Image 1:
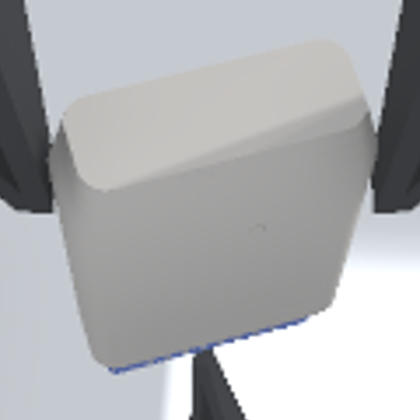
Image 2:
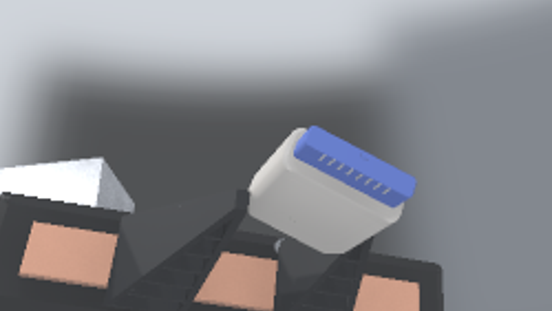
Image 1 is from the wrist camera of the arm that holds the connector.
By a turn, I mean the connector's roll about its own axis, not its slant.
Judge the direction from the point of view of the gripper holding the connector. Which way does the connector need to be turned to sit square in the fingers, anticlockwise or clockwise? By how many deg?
Clockwise, 17°
